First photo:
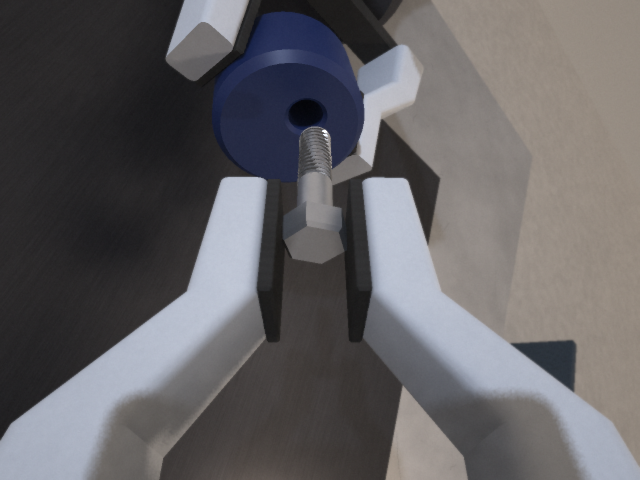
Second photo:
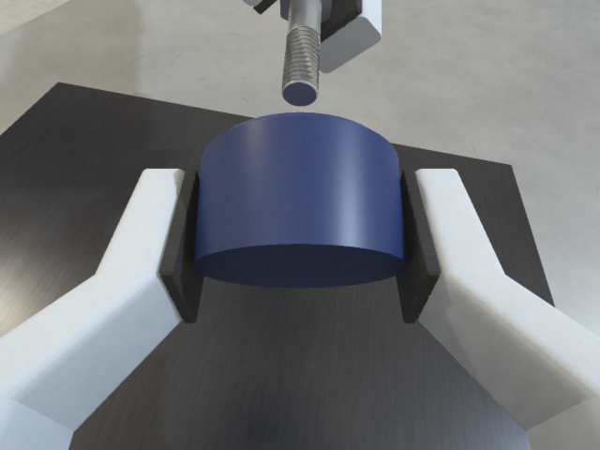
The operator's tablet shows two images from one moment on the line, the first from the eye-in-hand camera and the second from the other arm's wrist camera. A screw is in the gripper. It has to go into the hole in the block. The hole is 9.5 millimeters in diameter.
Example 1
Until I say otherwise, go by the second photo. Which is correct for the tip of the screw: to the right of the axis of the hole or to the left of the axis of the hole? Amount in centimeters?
Right, 0.04 cm
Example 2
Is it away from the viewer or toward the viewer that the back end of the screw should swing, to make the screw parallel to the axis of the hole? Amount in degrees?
Toward, 6 degrees
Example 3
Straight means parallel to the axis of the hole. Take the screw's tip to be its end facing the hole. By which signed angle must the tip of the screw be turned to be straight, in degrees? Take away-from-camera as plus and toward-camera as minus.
+6°
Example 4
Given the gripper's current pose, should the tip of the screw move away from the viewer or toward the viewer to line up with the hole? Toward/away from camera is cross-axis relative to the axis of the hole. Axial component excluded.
Away
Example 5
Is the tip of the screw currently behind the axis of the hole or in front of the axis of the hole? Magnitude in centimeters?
In front, 0.19 cm
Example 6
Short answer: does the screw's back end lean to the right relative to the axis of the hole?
Yes
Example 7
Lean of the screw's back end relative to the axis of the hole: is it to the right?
Yes
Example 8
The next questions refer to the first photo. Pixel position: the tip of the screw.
(315, 138)
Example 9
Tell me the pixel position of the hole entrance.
(306, 117)
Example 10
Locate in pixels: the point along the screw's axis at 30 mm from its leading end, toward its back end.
(314, 230)
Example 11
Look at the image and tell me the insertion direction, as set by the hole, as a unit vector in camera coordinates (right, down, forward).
[-0.12, -0.75, 0.65]
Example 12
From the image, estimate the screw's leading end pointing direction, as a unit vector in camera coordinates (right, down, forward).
[-0.01, -0.78, 0.63]
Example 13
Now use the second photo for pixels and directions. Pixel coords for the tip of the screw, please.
(299, 94)
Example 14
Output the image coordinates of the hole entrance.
(297, 149)
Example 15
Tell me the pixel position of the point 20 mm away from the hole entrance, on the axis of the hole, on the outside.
(297, 69)
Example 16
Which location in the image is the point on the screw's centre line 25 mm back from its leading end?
(305, 14)
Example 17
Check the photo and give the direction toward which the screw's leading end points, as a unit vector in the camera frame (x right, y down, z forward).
[-0.05, 0.91, -0.41]
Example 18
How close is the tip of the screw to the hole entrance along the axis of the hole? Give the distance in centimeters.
1.20 cm
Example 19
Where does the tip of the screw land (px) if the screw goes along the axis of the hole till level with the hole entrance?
(299, 144)
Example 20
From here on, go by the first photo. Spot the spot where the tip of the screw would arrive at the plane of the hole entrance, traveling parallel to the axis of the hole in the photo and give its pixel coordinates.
(310, 112)
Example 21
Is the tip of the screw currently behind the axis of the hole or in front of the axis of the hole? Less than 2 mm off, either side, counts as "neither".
neither
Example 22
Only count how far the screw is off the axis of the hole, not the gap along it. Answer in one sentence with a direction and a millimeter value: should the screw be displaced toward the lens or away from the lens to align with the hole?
It should be displaced 1.4 mm away from the lens.
